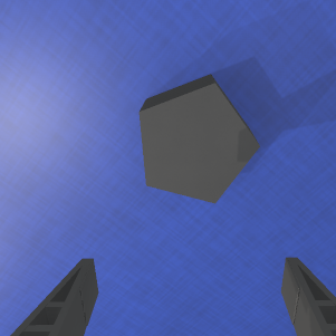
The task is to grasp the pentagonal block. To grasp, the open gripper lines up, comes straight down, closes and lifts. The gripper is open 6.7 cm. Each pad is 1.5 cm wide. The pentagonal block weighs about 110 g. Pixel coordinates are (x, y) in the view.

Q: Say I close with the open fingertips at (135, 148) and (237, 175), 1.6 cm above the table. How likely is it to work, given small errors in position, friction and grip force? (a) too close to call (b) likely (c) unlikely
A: b
